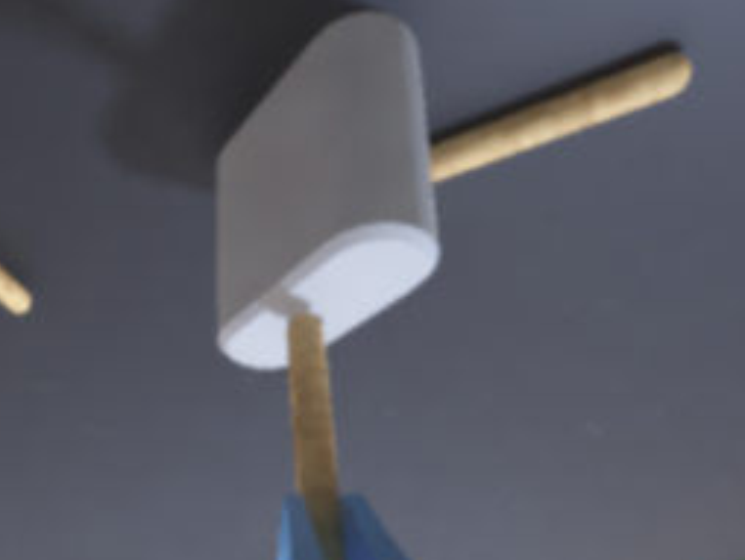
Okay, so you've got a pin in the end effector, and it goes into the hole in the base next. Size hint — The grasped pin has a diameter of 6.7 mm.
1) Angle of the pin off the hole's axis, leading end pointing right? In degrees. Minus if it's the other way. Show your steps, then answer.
Leading end at (303, 317)
30 mm back along its center line: (315, 459)
If it were straight, that would be at (310, 472)
The difference has a component of 5.7 px right
At about 6.02 px/mm, that's 5.7 / 6.02 = 0.9 mm
Its rear end leans asin(0.9 / 30) = 2° that way, so its leading end points left
Answer: -2
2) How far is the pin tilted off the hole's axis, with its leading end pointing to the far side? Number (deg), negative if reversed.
10
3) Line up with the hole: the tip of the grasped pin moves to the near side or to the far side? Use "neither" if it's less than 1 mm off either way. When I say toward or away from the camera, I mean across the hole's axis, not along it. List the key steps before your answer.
Leading end at (303, 317), hole at (304, 323)
Gap along the axis ≈ 1.2 mm
Pushed straight in, it lands at (303, 311)
Its miss has a component of 12.2 px to the near side
Scale that way ≈ 2.91 px/mm
Offset = 12.2 / 2.91 = 4.2 mm
Answer: Far side
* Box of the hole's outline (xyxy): [286, 313, 322, 333]
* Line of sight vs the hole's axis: 59°
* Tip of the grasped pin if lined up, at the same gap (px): (304, 329)
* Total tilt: 10°
